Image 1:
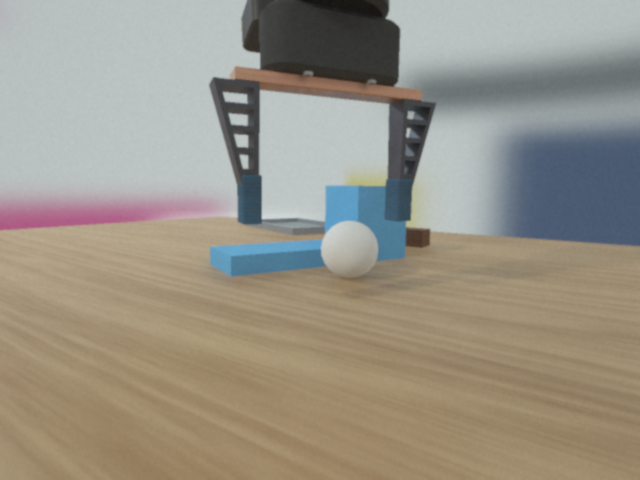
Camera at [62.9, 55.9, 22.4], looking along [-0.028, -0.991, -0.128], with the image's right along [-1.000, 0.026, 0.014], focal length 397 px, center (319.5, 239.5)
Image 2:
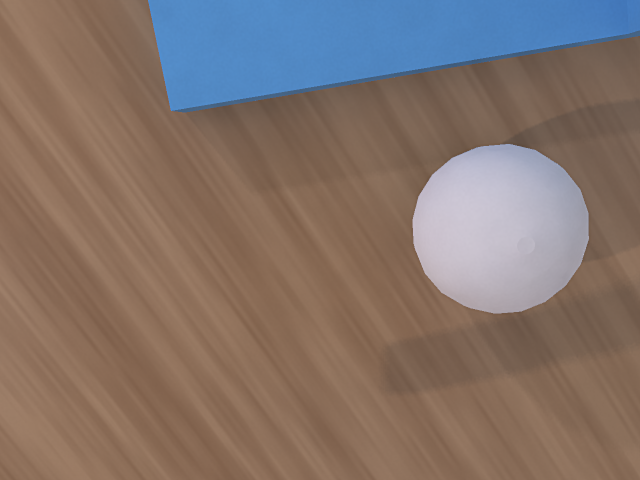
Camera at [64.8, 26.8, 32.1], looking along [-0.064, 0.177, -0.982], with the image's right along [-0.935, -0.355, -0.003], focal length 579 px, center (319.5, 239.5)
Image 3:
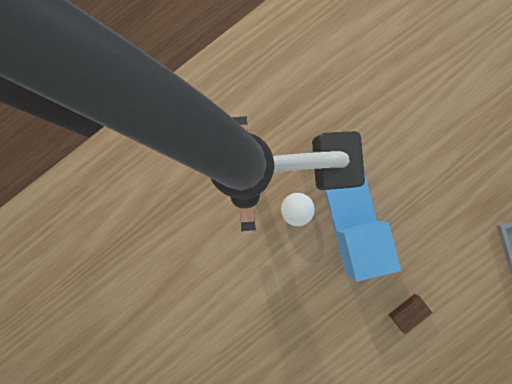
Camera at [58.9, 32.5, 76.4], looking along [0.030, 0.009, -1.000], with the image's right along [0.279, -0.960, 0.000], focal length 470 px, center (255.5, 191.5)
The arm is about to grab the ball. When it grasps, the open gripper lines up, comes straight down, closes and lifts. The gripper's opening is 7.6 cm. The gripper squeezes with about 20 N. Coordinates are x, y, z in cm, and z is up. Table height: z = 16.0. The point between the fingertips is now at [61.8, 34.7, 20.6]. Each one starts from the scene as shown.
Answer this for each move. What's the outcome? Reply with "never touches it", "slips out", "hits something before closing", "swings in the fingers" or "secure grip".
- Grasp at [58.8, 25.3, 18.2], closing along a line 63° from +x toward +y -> hits something before closing
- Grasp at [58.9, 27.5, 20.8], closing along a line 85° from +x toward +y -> never touches it
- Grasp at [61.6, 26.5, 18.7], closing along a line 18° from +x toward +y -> slips out
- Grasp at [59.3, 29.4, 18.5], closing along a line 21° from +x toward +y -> slips out
